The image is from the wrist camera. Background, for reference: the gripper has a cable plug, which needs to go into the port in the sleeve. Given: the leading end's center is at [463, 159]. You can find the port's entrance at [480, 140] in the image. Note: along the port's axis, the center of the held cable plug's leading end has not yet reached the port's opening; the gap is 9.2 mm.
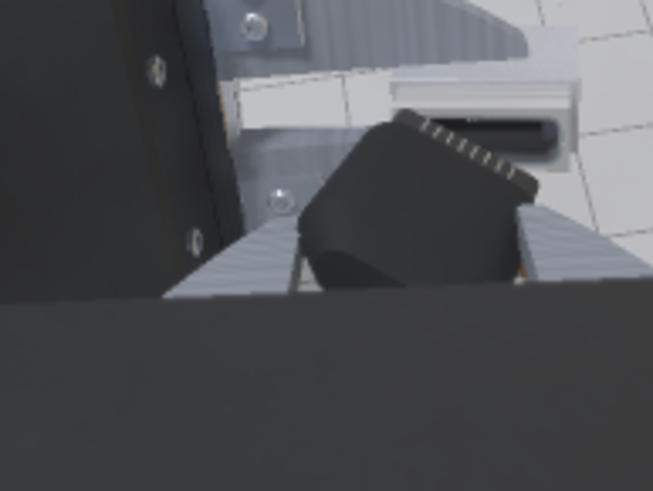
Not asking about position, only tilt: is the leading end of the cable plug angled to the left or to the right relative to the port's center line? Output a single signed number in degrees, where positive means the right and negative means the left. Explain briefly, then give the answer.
Leading end at [463, 159]
30 mm back along its center line: [400, 265]
If it were straight, that would be at [440, 267]
The difference has a component of 40.0 px to the left
At about 7.38 px/mm, that's 40.0 / 7.38 = 5.4 mm
Its back end leans asin(5.4 / 30) = 10° that way, so its leading end points to the right
Final answer: +10
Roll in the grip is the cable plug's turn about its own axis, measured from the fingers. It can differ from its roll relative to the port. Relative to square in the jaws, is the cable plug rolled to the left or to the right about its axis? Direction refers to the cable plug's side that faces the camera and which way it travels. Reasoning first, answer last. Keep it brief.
Across its leading end, its midline runs from [393, 121] to [533, 197]
Square in the fingers, that would run from [388, 148] to [541, 170]
So it's rolled about 24° to the right
Final answer: right
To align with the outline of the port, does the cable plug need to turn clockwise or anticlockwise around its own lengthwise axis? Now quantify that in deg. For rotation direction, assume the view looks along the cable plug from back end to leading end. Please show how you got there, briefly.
Across its leading end, its midline runs from [393, 121] to [533, 197]
Matched to the port, that would run from [388, 151] to [542, 167]
So it's rolled about 27° clockwise
Final answer: anticlockwise, 27°
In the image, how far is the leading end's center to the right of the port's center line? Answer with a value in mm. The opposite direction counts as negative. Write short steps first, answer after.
Leading end at [463, 159], port at [480, 140]
Gap along the axis ≈ 9.2 mm
Pushed straight in, it lands at [468, 133]
Its miss has a component of 12.9 px to the left
Scale that way ≈ 5.85 px/mm
Offset = 12.9 / 5.85 = 2.2 mm
Final answer: -2.2
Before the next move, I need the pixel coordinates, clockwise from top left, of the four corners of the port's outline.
[402, 119], [558, 119], [558, 162], [405, 160]
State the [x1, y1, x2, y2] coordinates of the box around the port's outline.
[402, 119, 558, 162]
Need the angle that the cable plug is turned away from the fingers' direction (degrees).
22°
